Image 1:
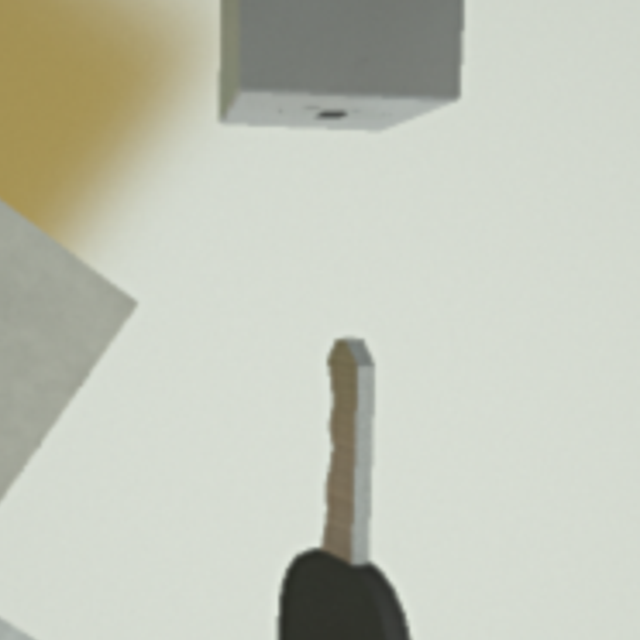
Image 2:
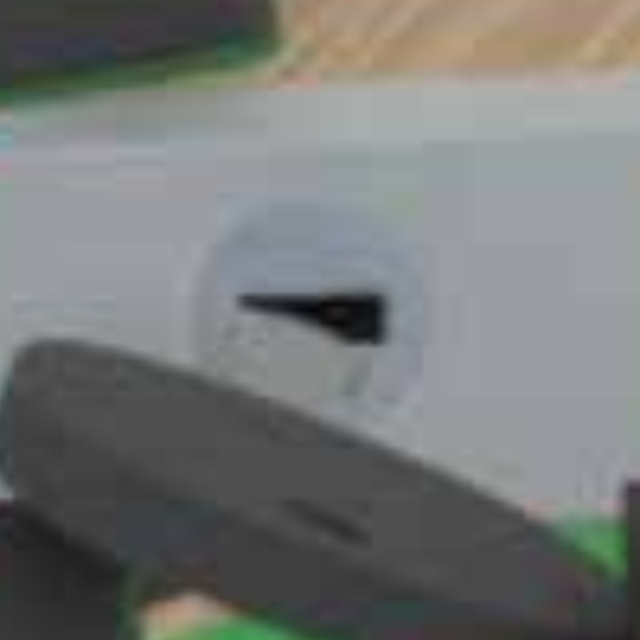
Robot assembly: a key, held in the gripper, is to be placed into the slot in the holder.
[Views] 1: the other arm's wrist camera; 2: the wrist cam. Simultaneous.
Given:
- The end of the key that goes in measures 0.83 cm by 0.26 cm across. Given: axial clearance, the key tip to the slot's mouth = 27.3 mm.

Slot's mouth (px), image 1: [332, 114]
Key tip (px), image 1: [349, 338]
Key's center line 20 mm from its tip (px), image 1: [345, 492]
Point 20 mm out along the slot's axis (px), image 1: [327, 279]
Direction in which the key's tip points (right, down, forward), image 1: [0.03, -0.98, -0.21]
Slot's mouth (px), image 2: [311, 320]
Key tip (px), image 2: [300, 350]
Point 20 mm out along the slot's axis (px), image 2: [314, 380]
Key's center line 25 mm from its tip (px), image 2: [305, 441]
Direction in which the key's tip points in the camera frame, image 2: [0.08, -0.19, 0.98]
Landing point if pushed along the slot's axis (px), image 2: [297, 270]
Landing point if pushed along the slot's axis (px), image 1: [357, 115]
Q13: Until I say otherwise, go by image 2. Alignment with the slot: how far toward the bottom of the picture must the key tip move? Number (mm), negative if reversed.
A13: +3
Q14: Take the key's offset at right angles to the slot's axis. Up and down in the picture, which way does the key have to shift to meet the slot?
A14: Down
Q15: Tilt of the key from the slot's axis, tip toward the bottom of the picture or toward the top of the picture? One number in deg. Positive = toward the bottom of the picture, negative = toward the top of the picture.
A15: +0.2
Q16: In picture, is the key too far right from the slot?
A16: No
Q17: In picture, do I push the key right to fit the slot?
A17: Yes
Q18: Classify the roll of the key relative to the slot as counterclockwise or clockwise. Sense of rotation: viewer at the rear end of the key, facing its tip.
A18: Clockwise
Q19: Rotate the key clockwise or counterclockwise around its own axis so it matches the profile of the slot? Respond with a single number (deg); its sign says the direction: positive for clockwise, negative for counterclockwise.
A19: -24.0
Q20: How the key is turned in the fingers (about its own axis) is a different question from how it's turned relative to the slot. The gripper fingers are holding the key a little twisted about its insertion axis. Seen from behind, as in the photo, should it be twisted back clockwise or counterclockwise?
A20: Counterclockwise
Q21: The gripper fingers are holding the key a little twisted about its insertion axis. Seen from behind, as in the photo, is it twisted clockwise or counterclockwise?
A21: Clockwise
